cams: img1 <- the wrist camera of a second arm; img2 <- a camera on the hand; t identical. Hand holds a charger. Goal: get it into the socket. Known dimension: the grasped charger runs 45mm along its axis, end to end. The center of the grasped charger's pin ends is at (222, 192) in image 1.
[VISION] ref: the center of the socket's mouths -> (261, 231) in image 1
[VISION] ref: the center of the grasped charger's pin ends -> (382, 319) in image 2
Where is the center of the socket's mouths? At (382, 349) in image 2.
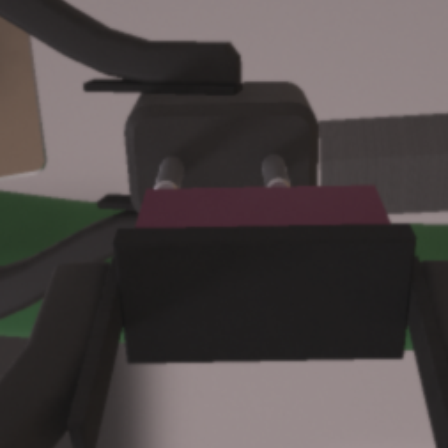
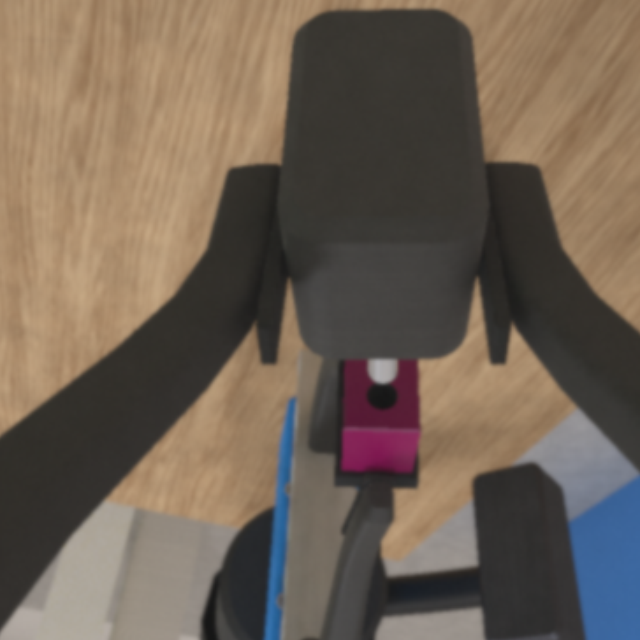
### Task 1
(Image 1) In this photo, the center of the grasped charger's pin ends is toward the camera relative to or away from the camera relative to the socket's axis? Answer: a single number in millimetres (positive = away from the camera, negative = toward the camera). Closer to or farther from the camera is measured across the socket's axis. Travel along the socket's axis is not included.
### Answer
+1

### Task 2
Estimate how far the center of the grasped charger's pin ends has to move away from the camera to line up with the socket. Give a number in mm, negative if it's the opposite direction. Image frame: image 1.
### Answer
-1

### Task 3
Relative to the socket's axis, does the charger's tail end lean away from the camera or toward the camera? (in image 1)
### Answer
away

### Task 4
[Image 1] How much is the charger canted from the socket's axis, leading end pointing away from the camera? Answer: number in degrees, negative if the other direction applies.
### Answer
-3.3
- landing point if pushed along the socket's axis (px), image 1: (220, 238)
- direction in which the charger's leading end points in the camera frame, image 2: [0.04, 0.54, 0.84]
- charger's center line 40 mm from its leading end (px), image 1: (223, 139)
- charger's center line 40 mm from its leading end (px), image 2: (382, 137)

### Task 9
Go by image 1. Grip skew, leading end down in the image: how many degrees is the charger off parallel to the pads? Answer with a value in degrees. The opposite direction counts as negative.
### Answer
0.0

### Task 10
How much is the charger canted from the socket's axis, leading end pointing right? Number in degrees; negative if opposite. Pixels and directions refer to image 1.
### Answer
+0.9
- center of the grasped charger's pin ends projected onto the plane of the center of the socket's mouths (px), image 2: (376, 378)
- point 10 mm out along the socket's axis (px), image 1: (259, 207)

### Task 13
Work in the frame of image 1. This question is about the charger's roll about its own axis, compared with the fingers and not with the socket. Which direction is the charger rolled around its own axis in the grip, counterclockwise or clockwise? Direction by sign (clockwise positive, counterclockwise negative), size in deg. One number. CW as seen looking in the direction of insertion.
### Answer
0.0
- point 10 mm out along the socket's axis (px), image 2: (385, 320)

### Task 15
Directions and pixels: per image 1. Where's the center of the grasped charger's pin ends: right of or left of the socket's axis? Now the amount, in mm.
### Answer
left, 6 mm

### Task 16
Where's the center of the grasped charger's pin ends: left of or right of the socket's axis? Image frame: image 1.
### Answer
left

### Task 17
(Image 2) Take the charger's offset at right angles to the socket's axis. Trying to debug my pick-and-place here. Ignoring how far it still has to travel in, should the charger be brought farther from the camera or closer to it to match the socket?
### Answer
Farther
